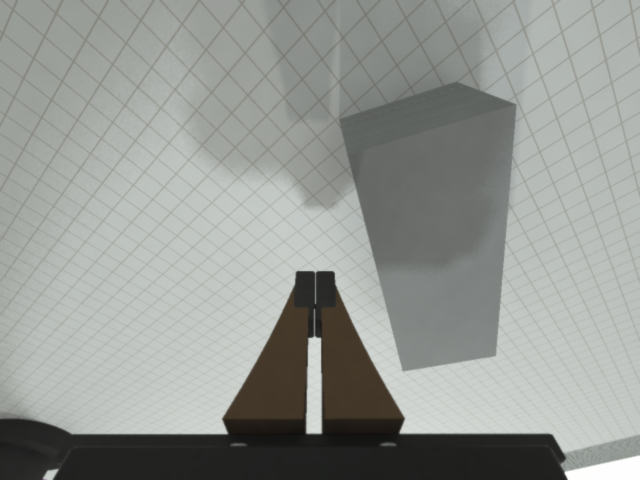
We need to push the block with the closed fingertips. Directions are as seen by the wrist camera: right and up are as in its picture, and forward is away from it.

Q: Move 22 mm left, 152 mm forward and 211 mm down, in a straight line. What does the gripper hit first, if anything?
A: Nothing

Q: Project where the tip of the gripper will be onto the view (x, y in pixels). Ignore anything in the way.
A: [295, 473]

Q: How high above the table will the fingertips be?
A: 42 mm
